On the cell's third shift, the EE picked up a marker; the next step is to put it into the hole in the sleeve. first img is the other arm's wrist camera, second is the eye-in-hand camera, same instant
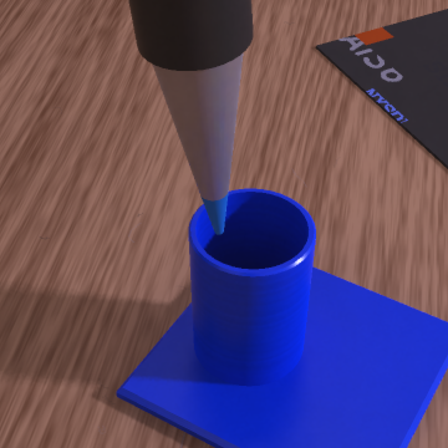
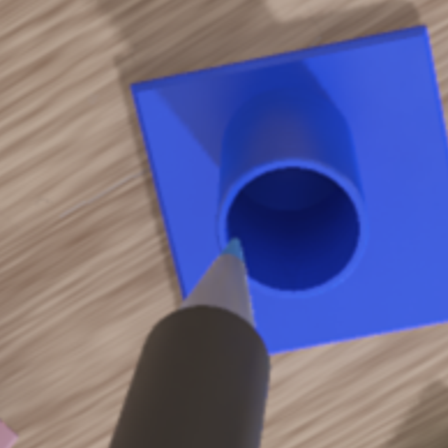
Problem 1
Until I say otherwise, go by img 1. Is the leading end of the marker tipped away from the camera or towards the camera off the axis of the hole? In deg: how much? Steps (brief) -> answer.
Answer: If it were straight, the marker would be seen about 47° from end-on
It's seen about 45° from end-on
Its rear end leans 47 - 45 = 2° towards the camera, so its leading end points away from the camera
=> away, 2°
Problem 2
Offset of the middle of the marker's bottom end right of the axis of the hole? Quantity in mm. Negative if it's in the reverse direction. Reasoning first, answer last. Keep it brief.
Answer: Leading end at x=219, y=231, hole at x=252, y=228
Gap along the axis ≈ 5.0 mm
Pushed straight in, it lands at x=219, y=253
Its miss has a component of 32.6 px left
Scale that way ≈ 5.82 px/mm
Offset = 32.6 / 5.82 = 5.6 mm
=> -5.6
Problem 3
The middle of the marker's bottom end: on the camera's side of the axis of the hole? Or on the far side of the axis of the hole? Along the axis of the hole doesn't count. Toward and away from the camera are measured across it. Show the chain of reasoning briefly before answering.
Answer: Img 1: leading end at x=219, y=231, hole at x=252, y=228
Img 2: leading end at x=234, y=243, hole at x=292, y=229
Let g be the gap along the axis, d the offset away from img 1's camera, and s the offset to the right in img 1
s ≈ -5.6 mm
In img 1 it looks -0.6 mm out along the axis: 0.73 g + 0.68 d + 0.02 s = -0.6
In img 2 it looks 1.6 mm out along the axis: 0.42 g - 0.57 d + 0.71 s = 1.6
Solving: g = 5.0 mm, d = -6.1 mm
=> camera's side
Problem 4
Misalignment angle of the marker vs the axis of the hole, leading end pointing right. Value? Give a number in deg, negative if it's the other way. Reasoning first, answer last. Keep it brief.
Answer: Leading end at x=219, y=231
30 mm back along its center line: x=199, y=75
If it were straight, that would be at x=217, y=71
The difference has a component of 17.6 px left
At about 7.32 px/mm, that's 17.6 / 7.32 = 2.4 mm
Its rear end leans asin(2.4 / 30) = 5° that way, so its leading end points right
=> 5
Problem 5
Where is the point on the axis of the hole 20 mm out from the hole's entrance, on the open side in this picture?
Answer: x=255, y=134
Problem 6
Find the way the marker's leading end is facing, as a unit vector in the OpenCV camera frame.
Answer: [0.07, 0.64, 0.76]
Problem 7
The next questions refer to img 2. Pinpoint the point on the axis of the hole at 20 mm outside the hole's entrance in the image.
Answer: x=295, y=294
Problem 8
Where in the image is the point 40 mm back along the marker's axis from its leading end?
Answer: x=201, y=382
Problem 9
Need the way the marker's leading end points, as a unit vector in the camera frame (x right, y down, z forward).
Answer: [0.10, -0.22, 0.97]
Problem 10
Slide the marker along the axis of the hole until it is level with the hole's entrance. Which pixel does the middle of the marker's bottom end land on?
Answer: x=235, y=228
